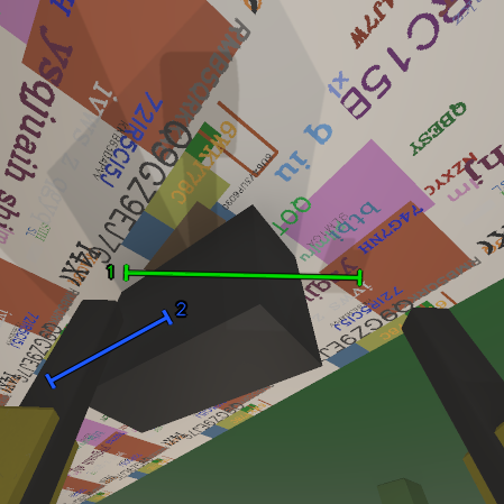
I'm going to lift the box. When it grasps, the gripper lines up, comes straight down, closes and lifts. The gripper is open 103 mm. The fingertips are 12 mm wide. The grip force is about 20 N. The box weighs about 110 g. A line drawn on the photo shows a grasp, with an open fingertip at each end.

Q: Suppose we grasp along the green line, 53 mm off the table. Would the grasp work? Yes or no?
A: No
